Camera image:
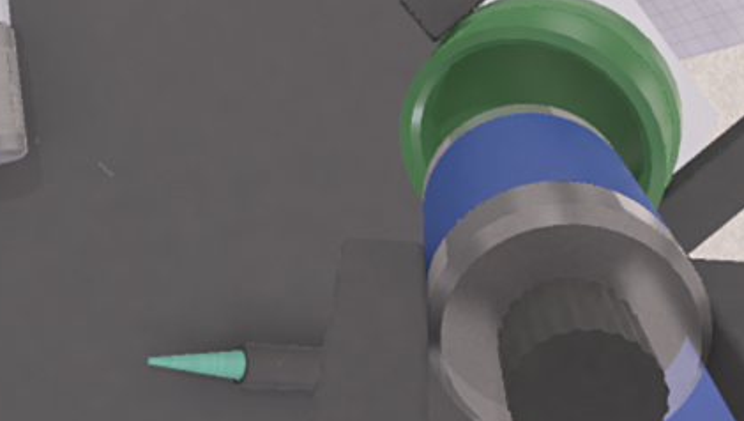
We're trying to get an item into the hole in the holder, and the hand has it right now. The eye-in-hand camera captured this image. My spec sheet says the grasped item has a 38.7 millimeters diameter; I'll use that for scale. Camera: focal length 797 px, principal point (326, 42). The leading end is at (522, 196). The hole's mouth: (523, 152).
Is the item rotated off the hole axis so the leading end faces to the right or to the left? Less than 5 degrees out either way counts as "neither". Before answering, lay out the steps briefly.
Leading end at (522, 196)
50 mm back along its center line: (571, 350)
If it were straight, that would be at (437, 359)
The difference has a component of 112.3 px to the right
At about 7.77 px/mm, that's 112.3 / 7.77 = 14.5 mm
Its back end leans asin(14.5 / 50) = 17° that way, so its leading end points to the left
So: left
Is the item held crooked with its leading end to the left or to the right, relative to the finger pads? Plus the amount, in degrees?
0 degrees
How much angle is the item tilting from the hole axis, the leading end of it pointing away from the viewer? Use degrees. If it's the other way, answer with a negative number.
13
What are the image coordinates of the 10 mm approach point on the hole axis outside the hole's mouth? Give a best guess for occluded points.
(511, 173)
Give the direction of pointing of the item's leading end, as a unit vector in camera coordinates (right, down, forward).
[0.11, -0.23, 0.97]
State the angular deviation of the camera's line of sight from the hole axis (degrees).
29 degrees
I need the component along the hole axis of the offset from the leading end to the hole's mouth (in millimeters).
15.2 mm
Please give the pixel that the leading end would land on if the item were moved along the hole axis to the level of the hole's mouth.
(539, 162)
